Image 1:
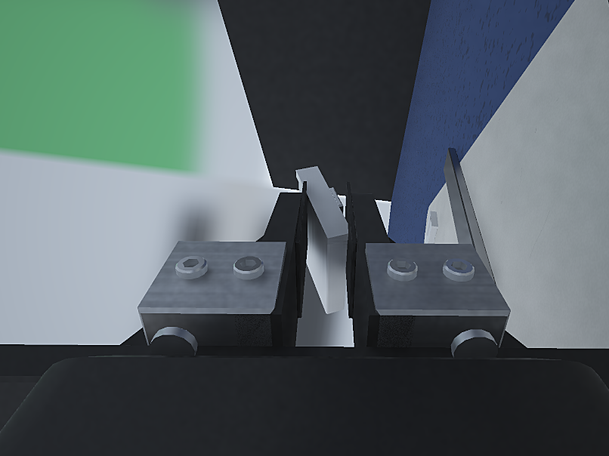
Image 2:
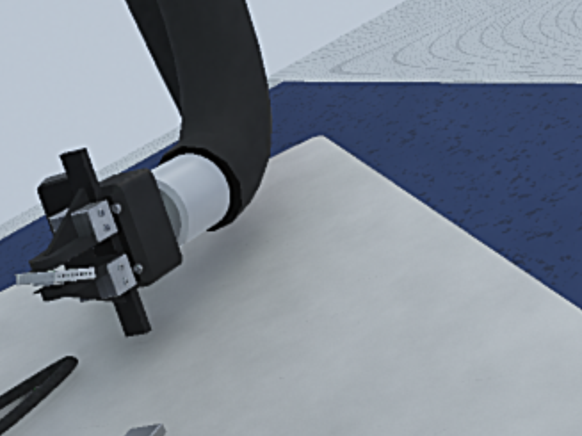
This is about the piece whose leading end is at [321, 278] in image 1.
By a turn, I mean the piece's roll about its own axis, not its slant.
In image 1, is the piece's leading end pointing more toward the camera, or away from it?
away

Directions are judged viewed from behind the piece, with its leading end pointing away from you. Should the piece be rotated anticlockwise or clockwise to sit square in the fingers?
clockwise

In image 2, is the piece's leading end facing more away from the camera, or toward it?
toward
